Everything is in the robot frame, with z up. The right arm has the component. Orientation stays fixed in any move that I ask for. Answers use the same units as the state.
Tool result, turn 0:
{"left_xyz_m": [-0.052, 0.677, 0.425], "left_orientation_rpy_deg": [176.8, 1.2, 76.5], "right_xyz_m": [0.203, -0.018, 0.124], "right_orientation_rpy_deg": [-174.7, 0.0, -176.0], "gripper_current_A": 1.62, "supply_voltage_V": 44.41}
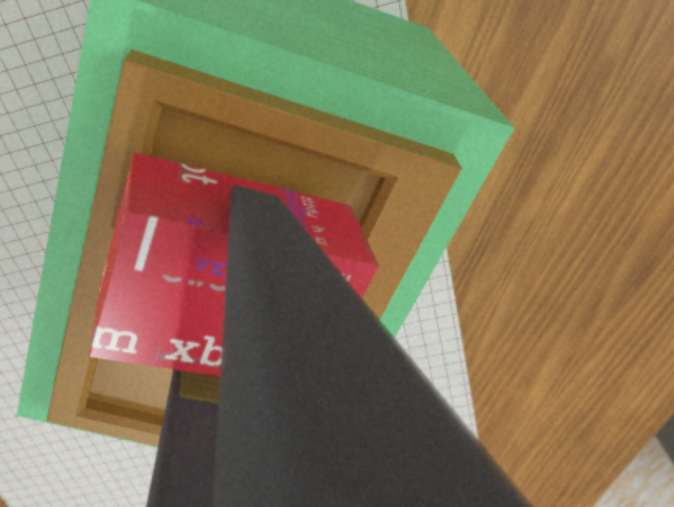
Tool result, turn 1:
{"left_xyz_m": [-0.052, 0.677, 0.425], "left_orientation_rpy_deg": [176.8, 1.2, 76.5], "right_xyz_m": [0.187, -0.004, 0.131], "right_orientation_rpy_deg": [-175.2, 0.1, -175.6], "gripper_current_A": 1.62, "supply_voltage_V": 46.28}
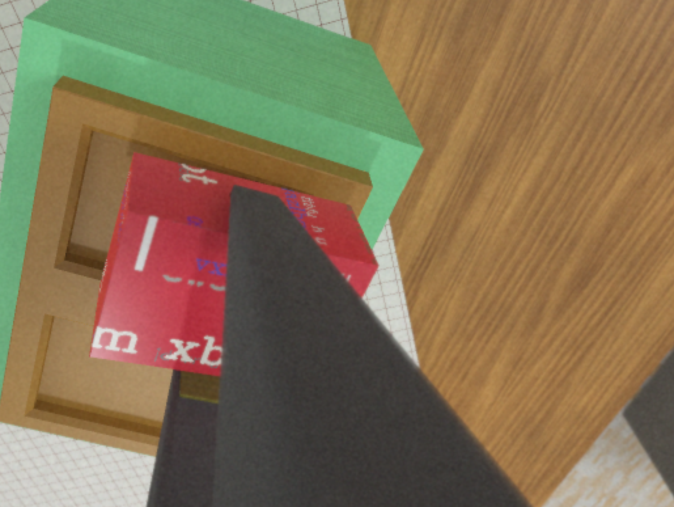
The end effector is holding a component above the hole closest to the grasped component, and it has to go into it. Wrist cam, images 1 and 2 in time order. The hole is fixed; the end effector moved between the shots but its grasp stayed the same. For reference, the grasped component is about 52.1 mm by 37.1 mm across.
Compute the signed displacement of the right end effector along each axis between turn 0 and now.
[-0.016, 0.014, 0.007]
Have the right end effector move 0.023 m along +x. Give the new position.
[0.210, -0.004, 0.131]
